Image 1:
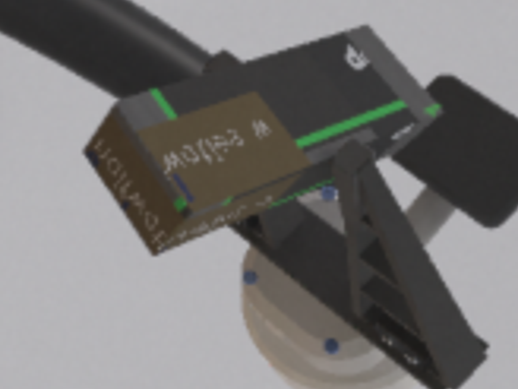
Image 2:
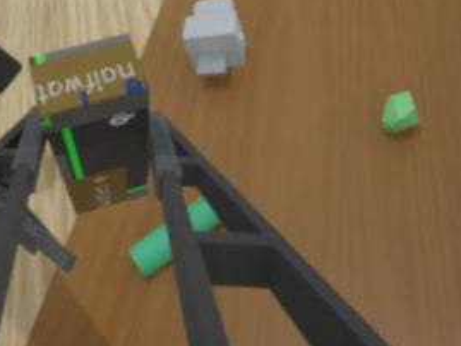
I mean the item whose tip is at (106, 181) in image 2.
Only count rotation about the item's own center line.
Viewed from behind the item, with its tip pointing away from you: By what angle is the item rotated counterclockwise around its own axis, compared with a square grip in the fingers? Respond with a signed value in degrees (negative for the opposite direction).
16
